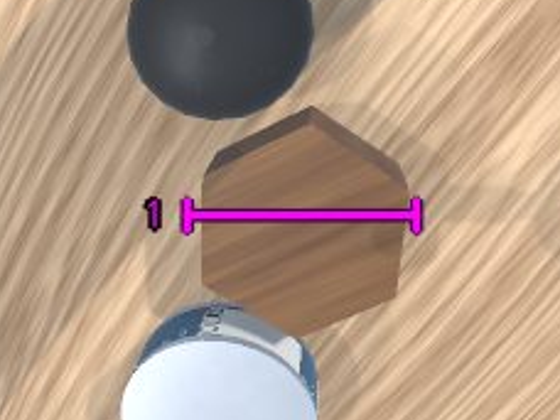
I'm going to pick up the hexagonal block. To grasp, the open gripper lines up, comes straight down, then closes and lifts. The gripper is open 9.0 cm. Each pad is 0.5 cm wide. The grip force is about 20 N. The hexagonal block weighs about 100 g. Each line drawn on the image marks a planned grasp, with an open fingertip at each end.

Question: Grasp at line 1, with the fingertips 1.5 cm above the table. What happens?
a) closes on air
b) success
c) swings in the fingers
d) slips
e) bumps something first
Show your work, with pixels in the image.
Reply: Open fingertips: (187, 215) and (416, 215)
Way in: clear.
The fingers overlap it by 2.2 cm from their tips.
Width at the pads: 7.3 cm
Once gripped, the pads press on it head-on.
Weight: about 100 g
Center of mass: (303, 221), 0.2 cm horizontally from the middle of where it's gripped
The pads can hold that.
Answer: b
